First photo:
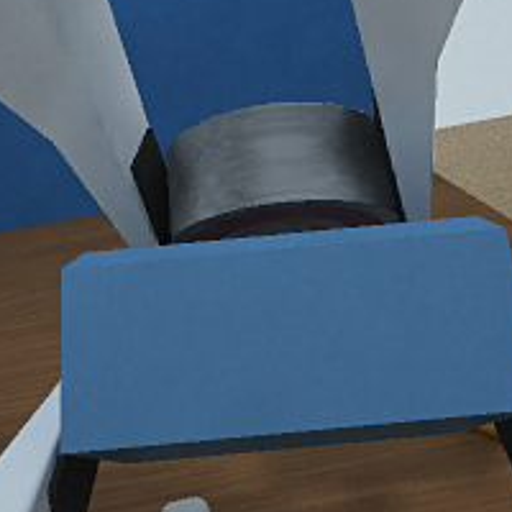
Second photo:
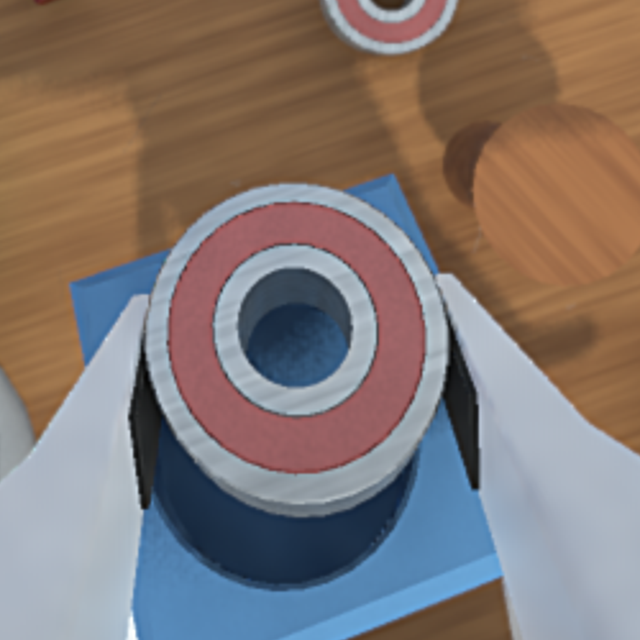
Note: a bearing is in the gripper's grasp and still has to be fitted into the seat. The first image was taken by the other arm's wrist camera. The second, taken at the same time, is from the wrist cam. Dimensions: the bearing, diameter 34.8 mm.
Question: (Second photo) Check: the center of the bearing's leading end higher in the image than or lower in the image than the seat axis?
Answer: Higher

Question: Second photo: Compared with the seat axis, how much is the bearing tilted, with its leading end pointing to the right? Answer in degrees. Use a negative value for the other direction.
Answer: 0

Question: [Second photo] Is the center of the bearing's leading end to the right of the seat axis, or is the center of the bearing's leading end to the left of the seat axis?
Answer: Right

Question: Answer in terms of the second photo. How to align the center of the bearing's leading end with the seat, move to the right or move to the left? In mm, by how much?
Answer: 3.0 mm left

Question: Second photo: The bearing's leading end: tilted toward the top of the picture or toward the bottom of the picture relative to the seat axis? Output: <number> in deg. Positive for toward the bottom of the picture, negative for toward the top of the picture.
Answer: 1

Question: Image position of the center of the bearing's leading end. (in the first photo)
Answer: (285, 237)

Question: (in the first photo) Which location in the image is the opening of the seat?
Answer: (259, 276)

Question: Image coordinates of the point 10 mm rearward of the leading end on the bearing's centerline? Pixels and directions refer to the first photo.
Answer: (278, 175)

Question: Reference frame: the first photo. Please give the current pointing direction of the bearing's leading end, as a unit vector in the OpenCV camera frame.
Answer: [0.08, 0.89, -0.46]

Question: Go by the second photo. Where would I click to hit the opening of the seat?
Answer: (276, 415)

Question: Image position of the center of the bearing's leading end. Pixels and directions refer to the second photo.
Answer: (297, 356)

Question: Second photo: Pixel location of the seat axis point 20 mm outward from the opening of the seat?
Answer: (270, 385)

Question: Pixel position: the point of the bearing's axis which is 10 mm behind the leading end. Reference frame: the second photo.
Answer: (295, 335)

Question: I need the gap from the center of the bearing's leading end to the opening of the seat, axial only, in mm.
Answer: 6.5

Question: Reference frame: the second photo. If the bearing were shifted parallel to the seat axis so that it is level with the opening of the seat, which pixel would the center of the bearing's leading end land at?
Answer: (298, 367)

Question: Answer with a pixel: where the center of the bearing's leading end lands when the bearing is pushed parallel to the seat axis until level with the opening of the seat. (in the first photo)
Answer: (291, 280)
